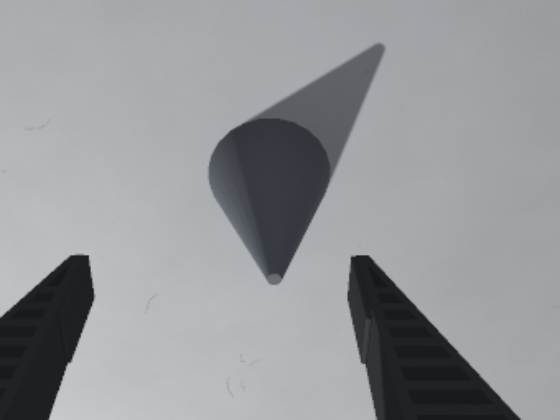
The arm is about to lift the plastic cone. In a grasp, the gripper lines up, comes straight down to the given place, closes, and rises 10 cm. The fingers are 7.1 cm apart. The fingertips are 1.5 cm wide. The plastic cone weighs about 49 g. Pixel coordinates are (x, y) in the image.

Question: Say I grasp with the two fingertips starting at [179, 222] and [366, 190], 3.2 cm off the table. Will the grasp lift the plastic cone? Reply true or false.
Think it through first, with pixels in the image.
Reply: Way in: clear.
The fingers overlap it by 4.0 cm from their tips.
Width at the pads: 2.9 cm
Once gripped, the pads press on it about 20° from head-on.
Weight: about 49 g
Center of mass: [270, 197], 0.3 cm horizontally from the middle of where it's gripped
The pads can hold that.
Answer: true
